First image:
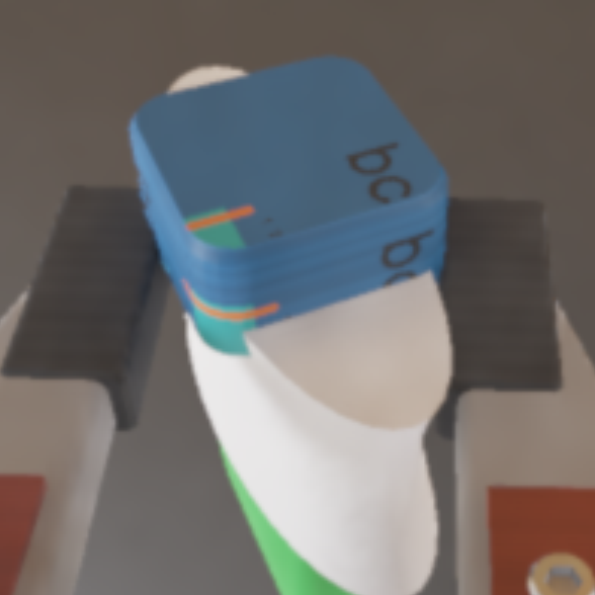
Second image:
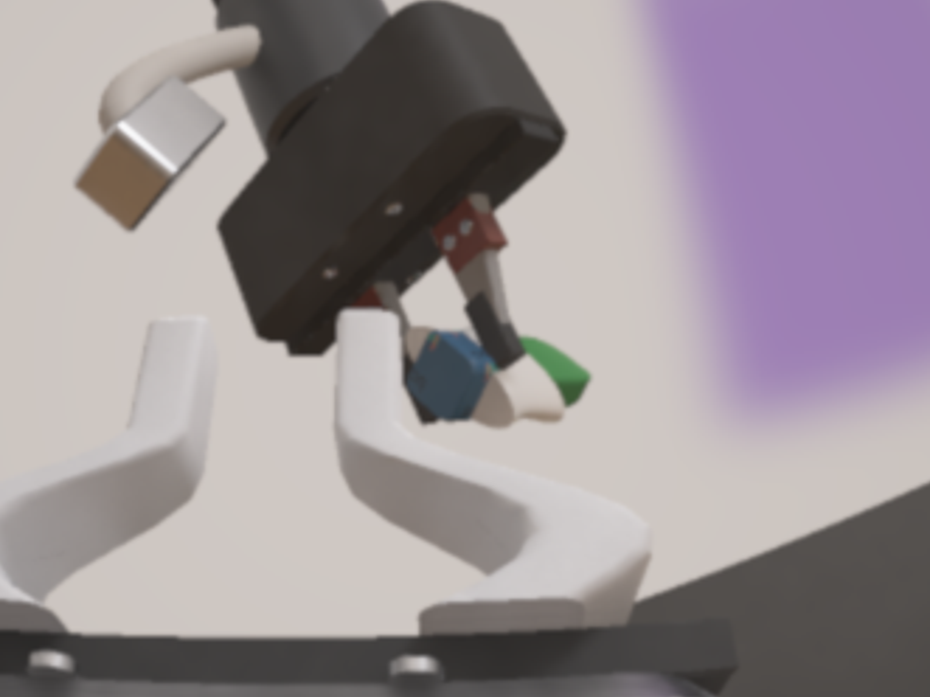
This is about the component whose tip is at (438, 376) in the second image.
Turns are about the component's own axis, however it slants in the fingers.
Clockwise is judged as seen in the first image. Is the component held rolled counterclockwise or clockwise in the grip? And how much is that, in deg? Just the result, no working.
27° counterclockwise

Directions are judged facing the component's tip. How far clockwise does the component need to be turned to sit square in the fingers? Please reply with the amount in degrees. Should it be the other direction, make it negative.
27
